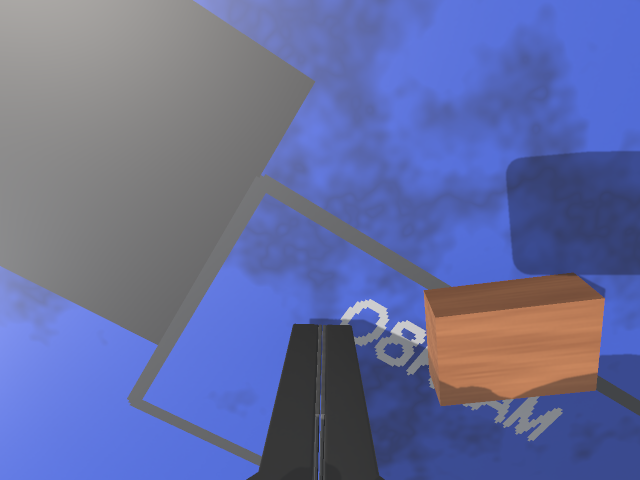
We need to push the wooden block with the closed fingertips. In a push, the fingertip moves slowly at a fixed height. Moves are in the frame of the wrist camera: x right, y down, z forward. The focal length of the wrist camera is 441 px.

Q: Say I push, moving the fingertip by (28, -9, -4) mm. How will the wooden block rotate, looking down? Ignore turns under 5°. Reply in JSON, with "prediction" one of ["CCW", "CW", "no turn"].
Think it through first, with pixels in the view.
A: The push goes from (321, 362) to (447, 325).
In the view, it goes mostly right.
The center of mass is at (507, 339).
The push's line passes above the center of mass.
Pushing right, above the center of mass, turns it clockwise.
Answer: {"prediction": "CW"}

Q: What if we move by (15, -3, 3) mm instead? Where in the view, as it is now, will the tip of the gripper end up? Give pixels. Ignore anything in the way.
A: (384, 347)
